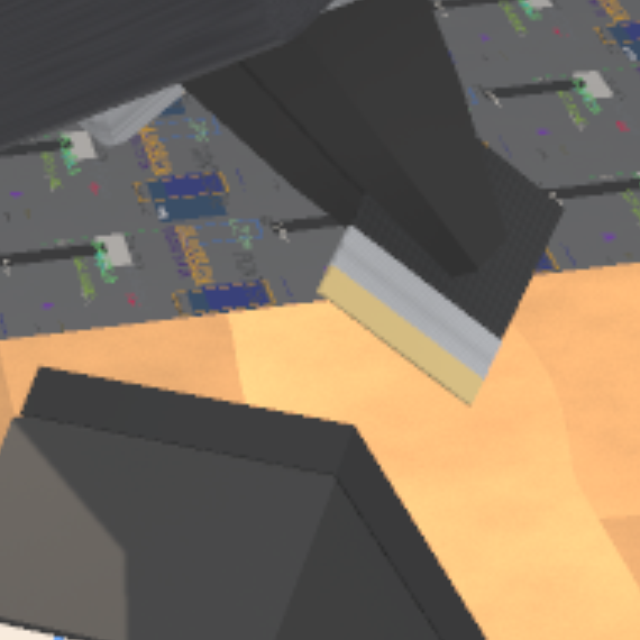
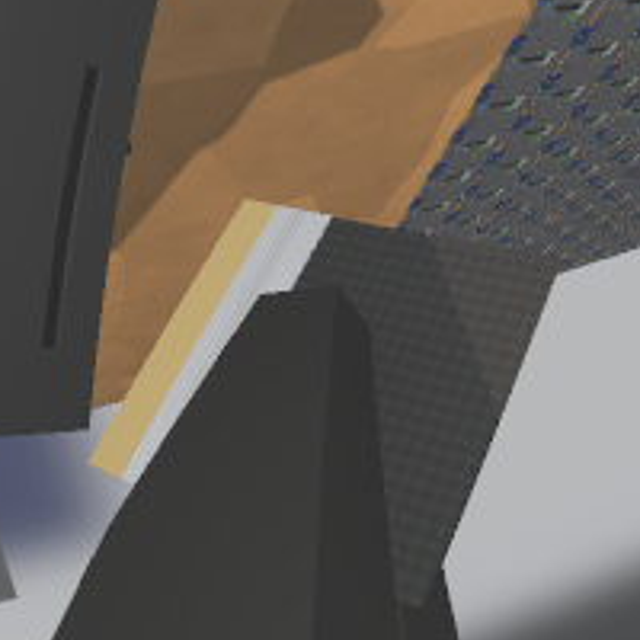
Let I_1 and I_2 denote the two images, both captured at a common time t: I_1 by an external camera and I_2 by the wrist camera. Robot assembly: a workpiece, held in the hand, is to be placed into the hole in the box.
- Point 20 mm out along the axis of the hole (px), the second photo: x=193, y=242
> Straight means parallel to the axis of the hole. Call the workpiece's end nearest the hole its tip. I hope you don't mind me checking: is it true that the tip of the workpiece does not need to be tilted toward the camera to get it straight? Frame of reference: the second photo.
Yes
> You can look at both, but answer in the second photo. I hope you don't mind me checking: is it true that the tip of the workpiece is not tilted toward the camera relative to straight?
No
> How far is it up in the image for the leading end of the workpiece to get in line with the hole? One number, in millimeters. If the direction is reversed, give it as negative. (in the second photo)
7.5
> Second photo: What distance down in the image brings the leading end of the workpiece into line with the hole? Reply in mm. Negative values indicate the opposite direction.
-7.5
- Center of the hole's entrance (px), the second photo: x=68, y=208
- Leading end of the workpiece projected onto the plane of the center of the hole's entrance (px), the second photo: x=57, y=282
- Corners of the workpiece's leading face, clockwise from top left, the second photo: x=243, y=200, x=248, y=207, x=96, y=465, x=89, y=460
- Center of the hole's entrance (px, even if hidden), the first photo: x=364, y=500
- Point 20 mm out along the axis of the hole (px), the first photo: x=414, y=369
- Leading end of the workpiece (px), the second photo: x=171, y=326
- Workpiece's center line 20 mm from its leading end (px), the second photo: x=362, y=386
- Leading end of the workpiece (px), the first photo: x=395, y=349
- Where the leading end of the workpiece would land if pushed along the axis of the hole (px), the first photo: x=347, y=474
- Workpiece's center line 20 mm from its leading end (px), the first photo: x=457, y=220
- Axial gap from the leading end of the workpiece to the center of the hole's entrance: 18.8 mm
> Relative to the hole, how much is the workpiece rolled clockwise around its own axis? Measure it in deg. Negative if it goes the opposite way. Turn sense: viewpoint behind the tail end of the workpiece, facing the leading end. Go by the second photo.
34
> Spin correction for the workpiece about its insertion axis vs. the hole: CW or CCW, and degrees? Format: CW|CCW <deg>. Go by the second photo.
CCW 34
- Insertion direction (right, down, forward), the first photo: [-0.35, 0.92, -0.18]
